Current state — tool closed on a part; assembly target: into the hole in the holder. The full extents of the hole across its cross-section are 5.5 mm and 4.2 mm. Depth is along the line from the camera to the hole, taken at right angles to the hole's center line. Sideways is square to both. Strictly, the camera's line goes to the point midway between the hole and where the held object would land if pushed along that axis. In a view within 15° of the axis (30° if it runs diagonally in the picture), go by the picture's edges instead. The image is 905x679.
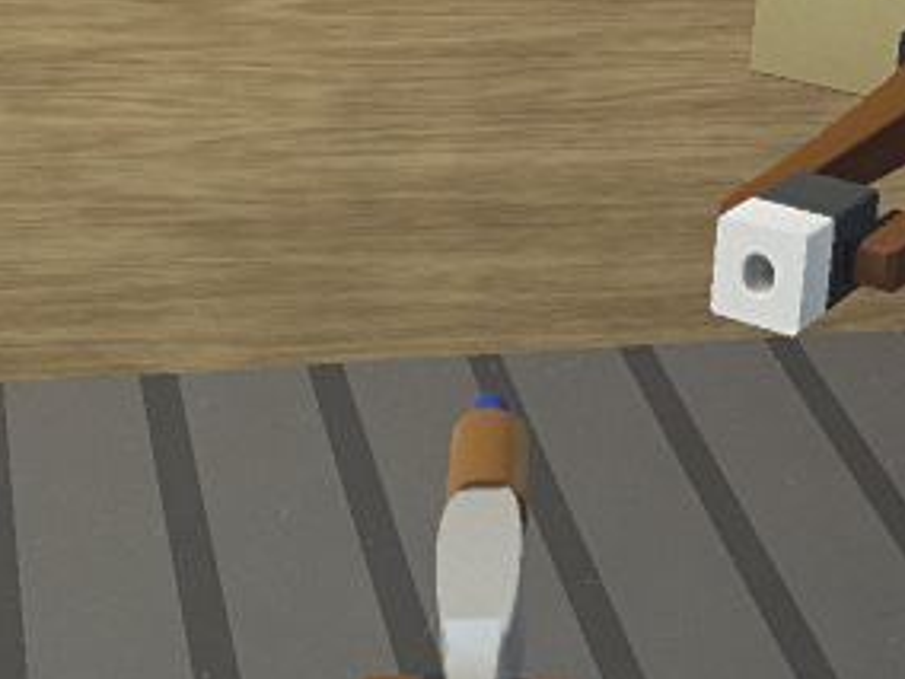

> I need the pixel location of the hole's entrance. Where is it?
(757, 275)
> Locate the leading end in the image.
(491, 412)
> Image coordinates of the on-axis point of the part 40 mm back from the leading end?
(480, 620)
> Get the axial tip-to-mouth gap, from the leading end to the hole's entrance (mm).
49.5 mm
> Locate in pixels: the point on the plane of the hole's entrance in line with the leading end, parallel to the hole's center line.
(710, 273)
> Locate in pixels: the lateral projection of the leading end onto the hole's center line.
(544, 417)
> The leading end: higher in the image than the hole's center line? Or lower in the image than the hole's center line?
higher
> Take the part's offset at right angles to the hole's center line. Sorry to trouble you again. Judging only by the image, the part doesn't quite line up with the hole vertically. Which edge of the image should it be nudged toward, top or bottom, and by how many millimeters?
Bottom, 3.4 mm
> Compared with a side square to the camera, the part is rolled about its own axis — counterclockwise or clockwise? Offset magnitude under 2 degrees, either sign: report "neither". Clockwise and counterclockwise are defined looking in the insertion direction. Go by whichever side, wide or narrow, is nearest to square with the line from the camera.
counterclockwise
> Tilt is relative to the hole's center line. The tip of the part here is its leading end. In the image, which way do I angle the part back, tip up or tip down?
Tip down
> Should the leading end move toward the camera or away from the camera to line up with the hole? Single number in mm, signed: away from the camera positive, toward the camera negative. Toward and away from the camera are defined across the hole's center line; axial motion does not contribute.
-5.8
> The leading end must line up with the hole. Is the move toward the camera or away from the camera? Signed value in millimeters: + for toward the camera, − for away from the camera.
5.8
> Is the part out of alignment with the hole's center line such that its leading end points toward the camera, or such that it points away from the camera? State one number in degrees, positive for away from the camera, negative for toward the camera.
25
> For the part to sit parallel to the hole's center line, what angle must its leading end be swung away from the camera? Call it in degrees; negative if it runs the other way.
-25
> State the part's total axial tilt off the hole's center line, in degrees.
33 degrees
